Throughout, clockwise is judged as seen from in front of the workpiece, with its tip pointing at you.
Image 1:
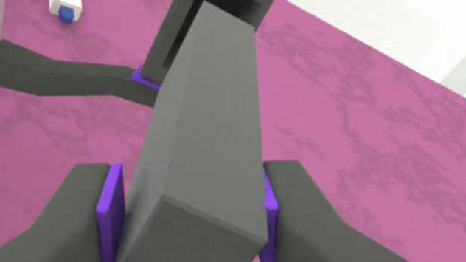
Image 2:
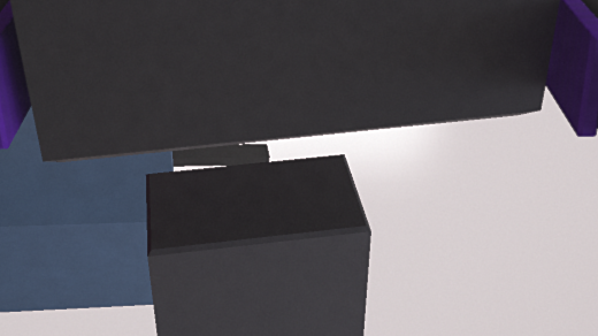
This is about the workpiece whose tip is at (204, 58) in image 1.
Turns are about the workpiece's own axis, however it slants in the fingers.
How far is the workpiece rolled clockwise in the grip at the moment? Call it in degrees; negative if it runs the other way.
-27.1
